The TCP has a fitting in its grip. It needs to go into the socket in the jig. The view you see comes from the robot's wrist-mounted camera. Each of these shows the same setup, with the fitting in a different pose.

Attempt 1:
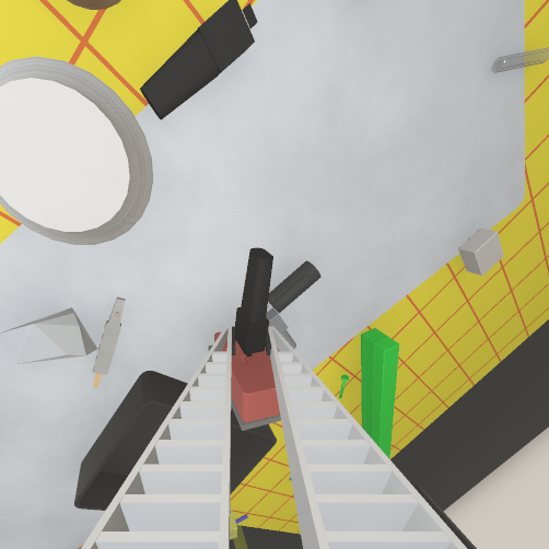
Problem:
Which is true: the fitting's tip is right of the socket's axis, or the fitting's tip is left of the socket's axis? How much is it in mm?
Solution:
1.7 mm right

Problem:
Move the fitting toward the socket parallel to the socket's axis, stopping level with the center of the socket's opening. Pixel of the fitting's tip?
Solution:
[247, 356]

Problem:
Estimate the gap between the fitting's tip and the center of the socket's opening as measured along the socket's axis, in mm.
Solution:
2.6

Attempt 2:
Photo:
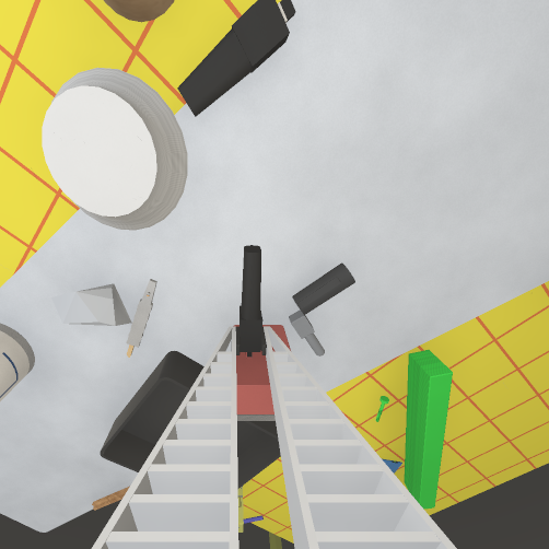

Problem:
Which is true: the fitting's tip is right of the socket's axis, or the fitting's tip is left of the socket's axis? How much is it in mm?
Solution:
0.0 mm

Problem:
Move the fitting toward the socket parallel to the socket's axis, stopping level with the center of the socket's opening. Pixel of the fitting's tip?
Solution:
[249, 353]

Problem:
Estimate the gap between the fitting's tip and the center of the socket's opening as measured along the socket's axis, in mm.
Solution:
0.2

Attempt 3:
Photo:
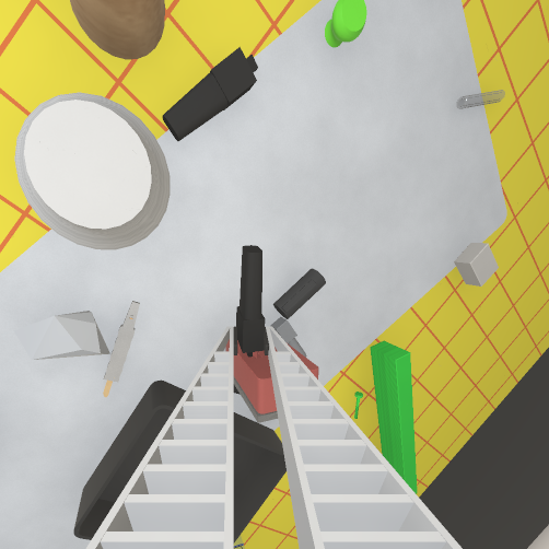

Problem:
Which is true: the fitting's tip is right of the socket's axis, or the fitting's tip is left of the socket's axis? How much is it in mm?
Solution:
4.6 mm left

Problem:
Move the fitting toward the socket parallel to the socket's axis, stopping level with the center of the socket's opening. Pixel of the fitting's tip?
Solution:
[249, 354]

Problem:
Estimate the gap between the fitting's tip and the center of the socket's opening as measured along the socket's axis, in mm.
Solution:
0.8

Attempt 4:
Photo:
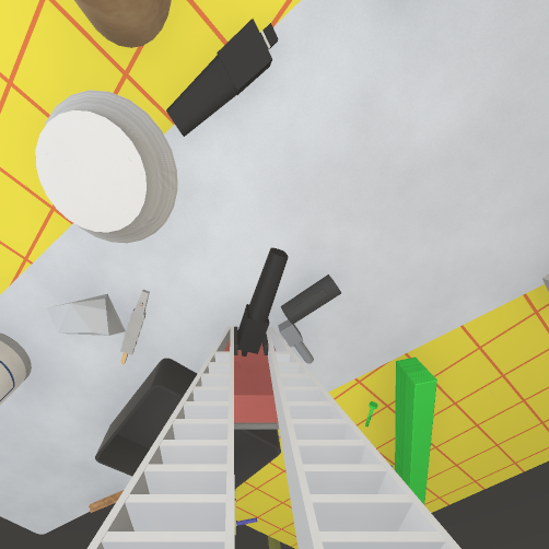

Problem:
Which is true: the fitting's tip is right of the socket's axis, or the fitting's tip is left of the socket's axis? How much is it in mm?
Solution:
3.7 mm right

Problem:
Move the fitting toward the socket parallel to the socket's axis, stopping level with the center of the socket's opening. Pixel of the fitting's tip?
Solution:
[243, 365]

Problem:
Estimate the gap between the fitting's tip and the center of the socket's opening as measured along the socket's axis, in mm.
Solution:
9.2

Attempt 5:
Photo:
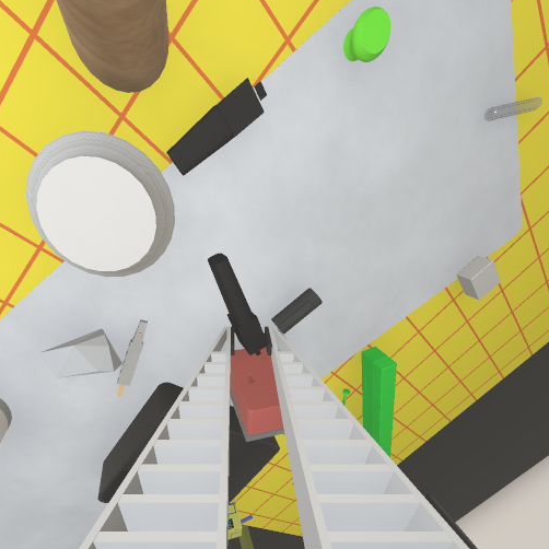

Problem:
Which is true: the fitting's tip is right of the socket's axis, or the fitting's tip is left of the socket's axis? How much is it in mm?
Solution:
3.5 mm right

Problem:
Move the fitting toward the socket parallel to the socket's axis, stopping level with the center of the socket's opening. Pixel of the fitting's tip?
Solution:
[255, 388]

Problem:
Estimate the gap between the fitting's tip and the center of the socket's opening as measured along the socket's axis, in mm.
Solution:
28.0

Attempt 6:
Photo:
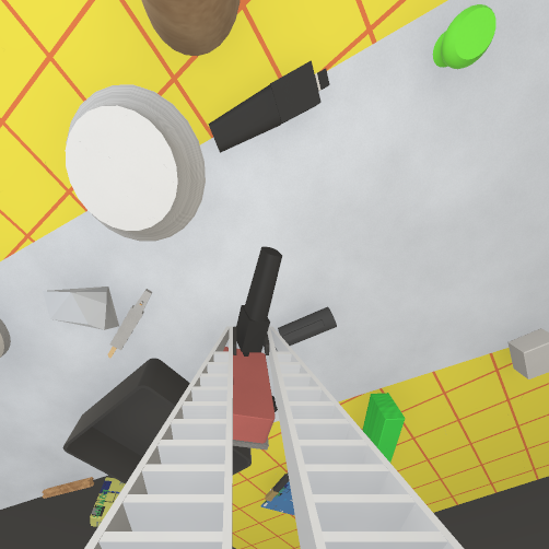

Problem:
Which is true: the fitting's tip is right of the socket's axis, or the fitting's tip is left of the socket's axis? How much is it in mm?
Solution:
3.9 mm right

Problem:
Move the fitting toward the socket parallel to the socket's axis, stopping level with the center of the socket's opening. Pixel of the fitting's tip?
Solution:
[237, 380]

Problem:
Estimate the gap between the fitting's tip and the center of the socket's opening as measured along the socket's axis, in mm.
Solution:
21.6

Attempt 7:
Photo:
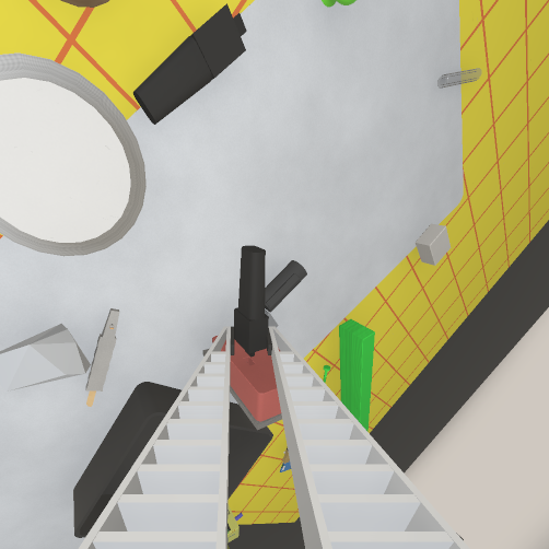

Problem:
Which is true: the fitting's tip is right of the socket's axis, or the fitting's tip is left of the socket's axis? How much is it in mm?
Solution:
0.0 mm

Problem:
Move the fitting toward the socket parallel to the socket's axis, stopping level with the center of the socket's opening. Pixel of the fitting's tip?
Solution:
[249, 360]

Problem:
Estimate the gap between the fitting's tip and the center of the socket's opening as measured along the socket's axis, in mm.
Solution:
5.3
